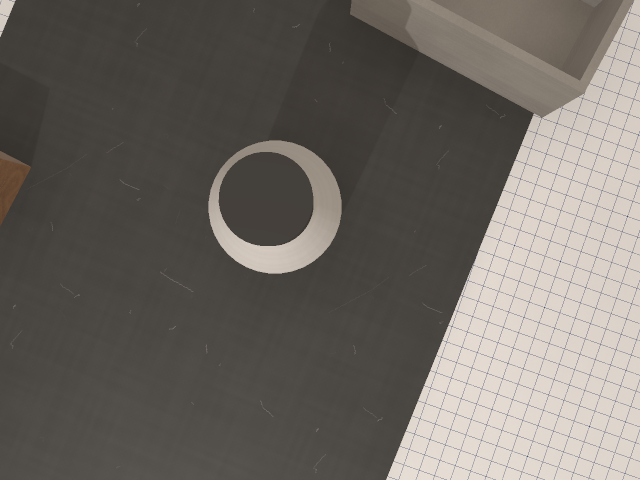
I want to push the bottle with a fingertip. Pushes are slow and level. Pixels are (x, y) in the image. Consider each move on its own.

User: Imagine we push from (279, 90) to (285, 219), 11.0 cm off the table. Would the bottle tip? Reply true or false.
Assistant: true

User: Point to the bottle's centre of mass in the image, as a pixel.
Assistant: (281, 212)

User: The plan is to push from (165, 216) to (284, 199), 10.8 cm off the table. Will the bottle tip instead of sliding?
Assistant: Yes.
